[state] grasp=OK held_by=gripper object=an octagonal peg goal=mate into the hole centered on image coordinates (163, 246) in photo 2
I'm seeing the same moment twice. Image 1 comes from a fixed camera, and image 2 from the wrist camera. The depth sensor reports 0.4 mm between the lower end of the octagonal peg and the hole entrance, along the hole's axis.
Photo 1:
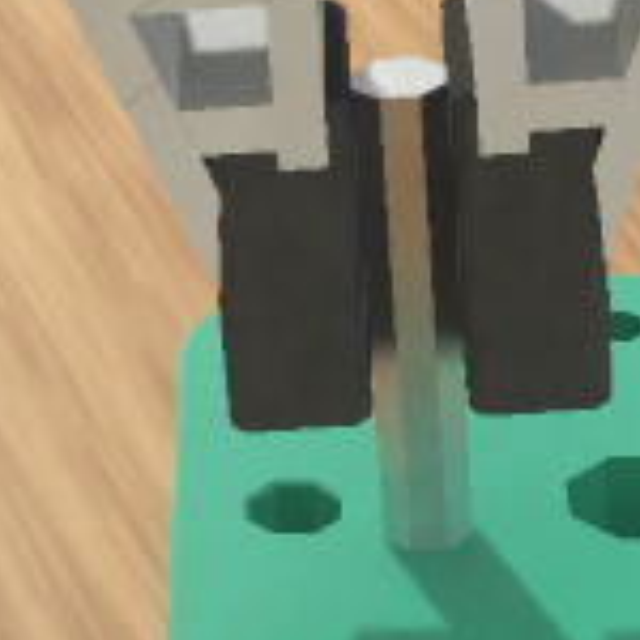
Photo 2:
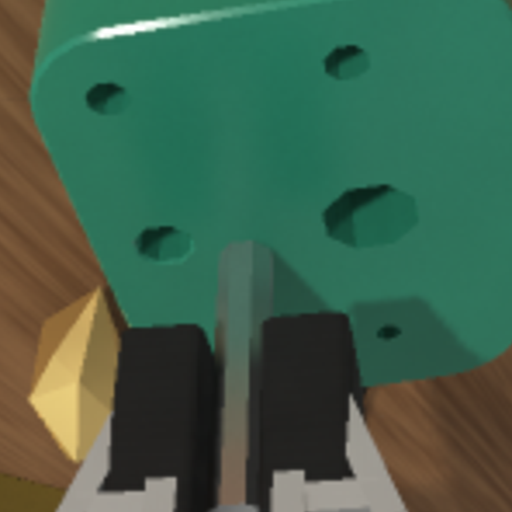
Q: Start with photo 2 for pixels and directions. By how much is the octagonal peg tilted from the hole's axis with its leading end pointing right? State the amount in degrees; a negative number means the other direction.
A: 3
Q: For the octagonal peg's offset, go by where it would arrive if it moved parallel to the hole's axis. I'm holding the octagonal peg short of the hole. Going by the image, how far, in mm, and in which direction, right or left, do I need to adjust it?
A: 10.8 mm, left
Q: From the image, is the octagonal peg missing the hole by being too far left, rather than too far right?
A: No
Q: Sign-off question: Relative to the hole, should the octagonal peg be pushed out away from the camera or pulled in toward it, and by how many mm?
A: In toward the camera, 2.0 mm
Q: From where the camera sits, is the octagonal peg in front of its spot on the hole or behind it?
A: behind
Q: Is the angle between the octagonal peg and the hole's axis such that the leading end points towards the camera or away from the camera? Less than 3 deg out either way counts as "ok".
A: ok
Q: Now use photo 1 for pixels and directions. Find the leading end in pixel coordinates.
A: [428, 527]
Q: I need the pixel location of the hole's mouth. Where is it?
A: [294, 506]
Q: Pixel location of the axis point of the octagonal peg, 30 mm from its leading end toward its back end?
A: [404, 169]
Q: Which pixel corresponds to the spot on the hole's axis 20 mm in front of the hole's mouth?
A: [287, 278]
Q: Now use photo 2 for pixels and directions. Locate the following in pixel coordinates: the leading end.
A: [246, 257]
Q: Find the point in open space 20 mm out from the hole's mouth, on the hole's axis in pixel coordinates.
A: [160, 378]
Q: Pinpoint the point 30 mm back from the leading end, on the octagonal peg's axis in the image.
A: [240, 461]
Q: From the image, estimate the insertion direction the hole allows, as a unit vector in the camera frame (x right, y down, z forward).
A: [-0.03, -0.68, 0.74]
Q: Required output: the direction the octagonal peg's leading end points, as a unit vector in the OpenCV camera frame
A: [0.03, -0.66, 0.75]
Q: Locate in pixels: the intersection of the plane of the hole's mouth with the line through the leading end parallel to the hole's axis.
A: [246, 255]
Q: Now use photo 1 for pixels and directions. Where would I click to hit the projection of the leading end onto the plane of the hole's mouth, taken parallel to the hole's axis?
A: [428, 531]
